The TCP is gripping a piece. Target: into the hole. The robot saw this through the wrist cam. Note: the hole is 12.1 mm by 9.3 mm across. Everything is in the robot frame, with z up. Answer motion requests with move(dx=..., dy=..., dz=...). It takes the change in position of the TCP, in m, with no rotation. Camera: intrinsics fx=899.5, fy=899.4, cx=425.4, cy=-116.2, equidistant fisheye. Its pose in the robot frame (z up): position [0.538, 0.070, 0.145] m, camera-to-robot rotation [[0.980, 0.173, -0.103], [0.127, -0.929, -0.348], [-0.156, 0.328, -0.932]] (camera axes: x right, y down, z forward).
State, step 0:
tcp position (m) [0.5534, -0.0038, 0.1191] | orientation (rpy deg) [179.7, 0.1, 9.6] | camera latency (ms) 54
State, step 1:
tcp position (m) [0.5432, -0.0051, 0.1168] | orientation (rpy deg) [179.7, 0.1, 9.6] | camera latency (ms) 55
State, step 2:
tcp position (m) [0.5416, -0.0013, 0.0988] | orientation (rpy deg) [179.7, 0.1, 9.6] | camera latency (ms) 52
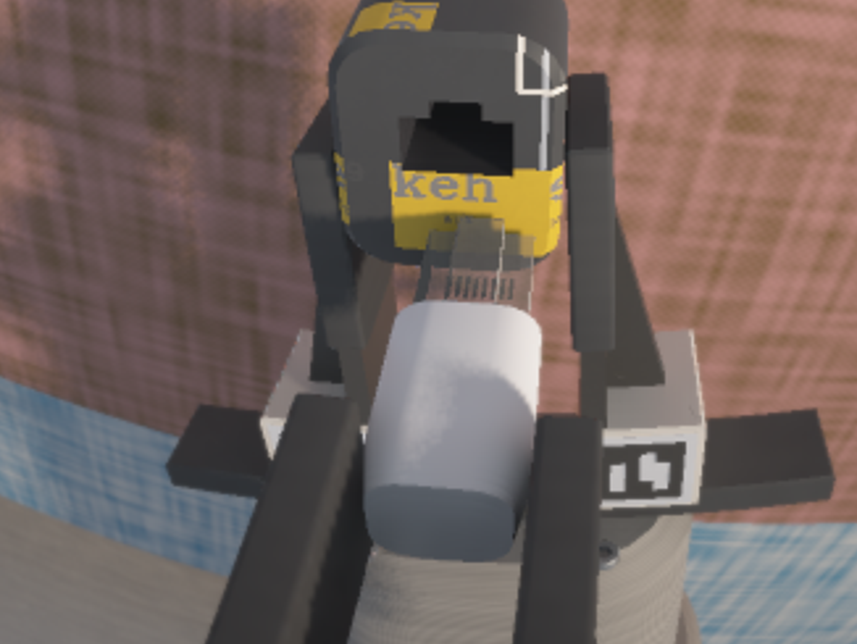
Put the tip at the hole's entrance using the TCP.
move(dx=-0.0051, dy=0.0134, dz=-0.0012)
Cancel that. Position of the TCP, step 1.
[0.5432, -0.0051, 0.1168]
